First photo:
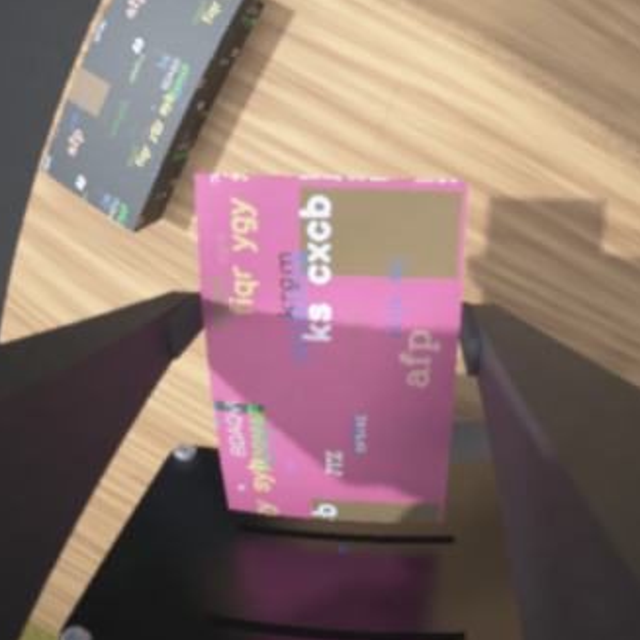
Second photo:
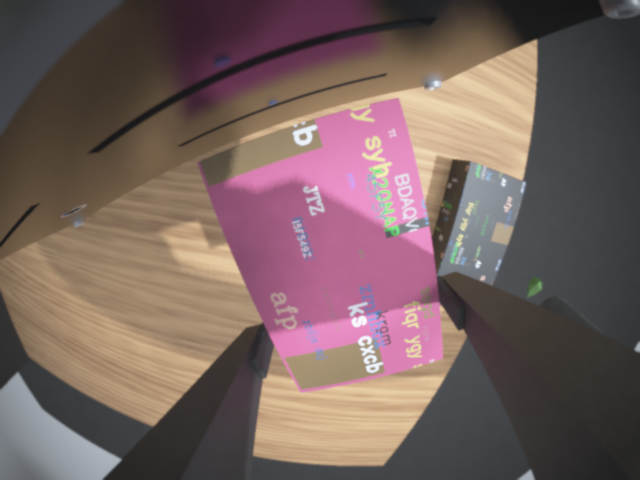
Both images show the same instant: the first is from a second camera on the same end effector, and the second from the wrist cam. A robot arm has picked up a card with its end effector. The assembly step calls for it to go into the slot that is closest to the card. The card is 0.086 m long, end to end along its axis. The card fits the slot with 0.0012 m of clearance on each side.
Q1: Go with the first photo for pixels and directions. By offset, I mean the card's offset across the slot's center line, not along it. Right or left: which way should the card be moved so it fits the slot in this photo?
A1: right
